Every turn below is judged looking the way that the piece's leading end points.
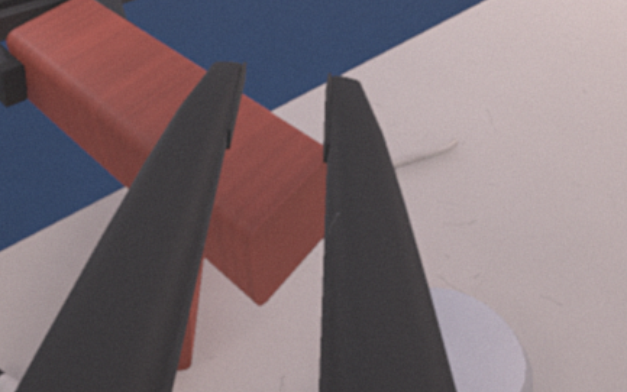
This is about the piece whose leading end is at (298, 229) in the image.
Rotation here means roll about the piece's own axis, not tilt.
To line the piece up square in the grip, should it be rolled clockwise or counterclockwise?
counterclockwise
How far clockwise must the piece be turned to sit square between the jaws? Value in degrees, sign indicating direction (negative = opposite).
-13
